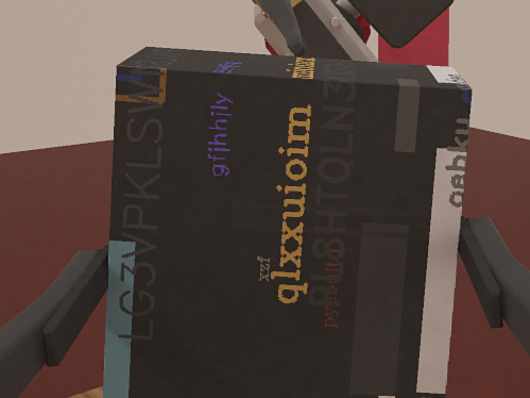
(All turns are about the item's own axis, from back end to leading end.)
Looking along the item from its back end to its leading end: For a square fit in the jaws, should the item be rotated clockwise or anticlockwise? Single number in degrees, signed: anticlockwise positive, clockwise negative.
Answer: 8.6
